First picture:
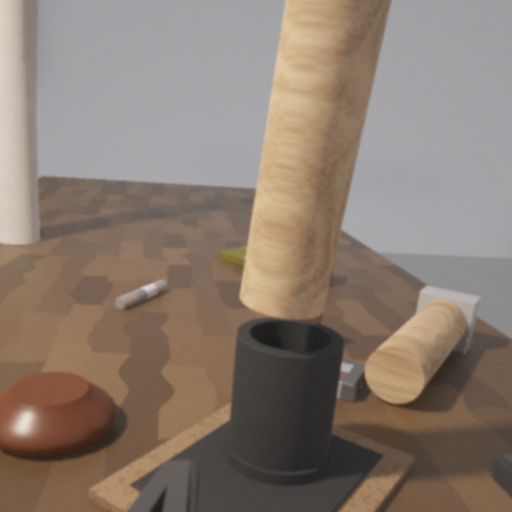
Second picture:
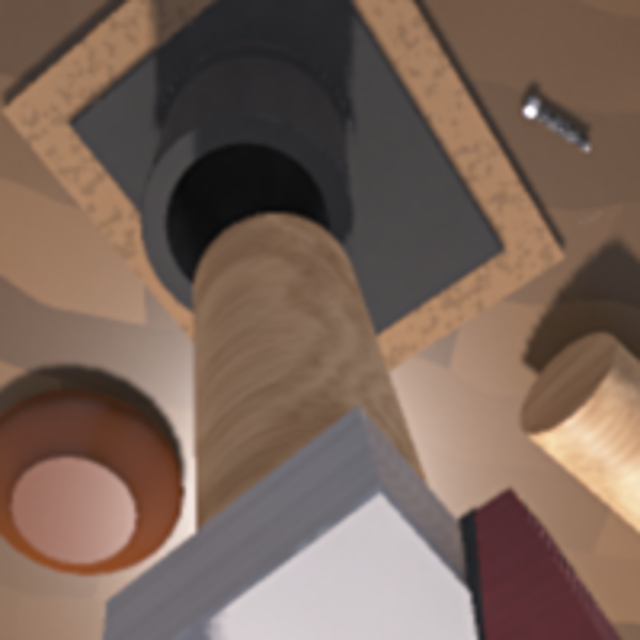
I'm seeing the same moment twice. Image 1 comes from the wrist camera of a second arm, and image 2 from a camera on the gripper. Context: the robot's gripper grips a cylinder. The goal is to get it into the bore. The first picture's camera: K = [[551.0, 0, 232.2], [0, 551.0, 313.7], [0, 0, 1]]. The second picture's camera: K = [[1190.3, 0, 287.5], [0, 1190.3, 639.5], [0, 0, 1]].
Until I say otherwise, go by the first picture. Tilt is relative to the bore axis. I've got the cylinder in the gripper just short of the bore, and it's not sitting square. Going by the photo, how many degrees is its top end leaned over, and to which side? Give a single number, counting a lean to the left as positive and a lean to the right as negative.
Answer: -4°
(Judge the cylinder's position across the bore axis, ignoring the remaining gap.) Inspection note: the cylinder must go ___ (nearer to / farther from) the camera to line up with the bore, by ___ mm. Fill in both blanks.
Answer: Farther from, 8.6 mm
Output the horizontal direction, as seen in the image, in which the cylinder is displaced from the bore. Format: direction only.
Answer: left
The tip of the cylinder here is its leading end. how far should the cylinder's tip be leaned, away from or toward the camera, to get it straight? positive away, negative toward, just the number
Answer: -2°
